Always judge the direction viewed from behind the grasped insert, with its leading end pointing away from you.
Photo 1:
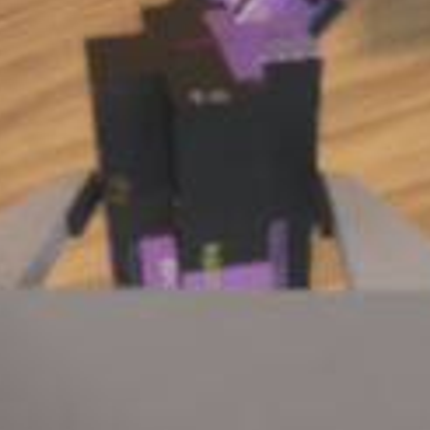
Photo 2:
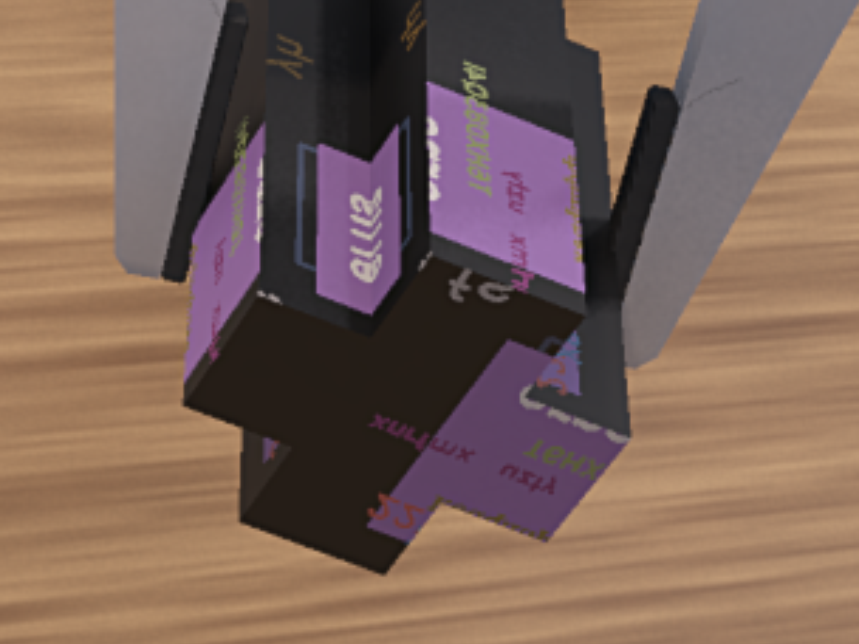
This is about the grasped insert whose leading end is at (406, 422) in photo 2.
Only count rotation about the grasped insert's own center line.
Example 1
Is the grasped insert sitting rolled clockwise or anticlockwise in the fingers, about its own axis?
anticlockwise

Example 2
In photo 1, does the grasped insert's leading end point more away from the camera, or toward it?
away

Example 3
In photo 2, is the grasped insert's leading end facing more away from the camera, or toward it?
toward

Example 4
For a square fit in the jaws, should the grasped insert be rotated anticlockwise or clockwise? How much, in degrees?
13° clockwise
